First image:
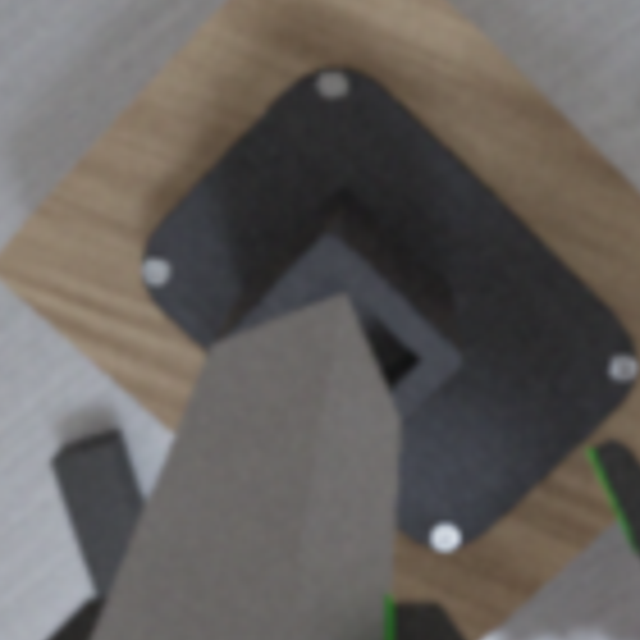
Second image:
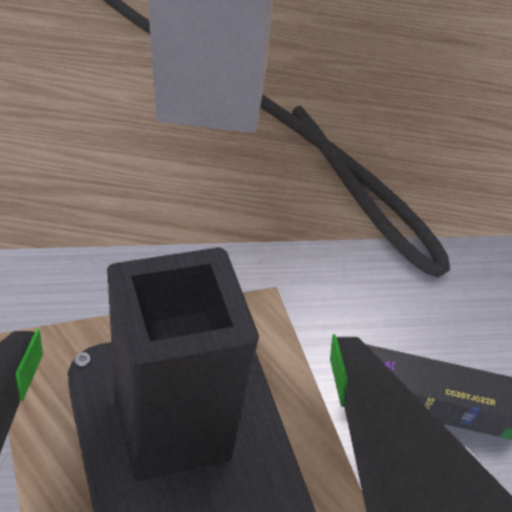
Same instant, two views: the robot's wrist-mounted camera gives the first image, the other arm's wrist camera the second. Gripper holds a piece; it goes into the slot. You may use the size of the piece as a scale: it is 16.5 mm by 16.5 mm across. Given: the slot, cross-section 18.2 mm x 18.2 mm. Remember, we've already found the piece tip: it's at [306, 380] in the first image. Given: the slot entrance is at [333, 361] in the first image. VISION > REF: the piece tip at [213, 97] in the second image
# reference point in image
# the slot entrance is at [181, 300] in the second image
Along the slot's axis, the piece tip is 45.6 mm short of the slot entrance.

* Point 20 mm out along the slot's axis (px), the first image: [327, 395]
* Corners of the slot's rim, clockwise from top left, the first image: [330, 273], [423, 360], [335, 447], [243, 363]
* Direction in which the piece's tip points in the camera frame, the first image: [0.06, -0.50, 0.86]
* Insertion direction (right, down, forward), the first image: [0.05, -0.42, 0.91]
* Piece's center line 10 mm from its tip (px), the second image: [213, 45]
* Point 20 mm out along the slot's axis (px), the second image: [186, 235]
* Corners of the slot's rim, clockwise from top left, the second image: [130, 276], [210, 263], [233, 326], [149, 341]
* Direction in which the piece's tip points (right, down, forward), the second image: [-0.01, 0.49, 0.87]
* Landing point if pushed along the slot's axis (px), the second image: [196, 274]
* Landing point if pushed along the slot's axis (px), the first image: [325, 305]

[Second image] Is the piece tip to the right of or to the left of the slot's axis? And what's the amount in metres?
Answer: 0.003 m right

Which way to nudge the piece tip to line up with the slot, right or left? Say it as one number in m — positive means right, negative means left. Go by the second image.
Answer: -0.003

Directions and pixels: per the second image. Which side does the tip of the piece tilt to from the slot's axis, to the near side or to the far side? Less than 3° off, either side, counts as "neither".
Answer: Far side

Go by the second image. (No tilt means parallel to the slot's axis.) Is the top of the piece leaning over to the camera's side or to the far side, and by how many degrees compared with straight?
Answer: To the camera's side, 5 degrees.

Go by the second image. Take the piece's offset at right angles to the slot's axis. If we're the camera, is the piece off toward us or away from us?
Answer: away from us

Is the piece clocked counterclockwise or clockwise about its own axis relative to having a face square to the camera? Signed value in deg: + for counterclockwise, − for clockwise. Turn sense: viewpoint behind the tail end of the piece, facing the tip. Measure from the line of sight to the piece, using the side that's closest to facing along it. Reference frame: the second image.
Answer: -8

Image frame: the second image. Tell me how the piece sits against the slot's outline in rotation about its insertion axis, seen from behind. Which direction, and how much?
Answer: Clockwise, 24 degrees

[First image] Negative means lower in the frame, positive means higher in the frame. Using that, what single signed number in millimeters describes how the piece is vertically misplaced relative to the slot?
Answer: +8 mm

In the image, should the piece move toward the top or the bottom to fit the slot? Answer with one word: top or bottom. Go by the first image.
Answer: bottom
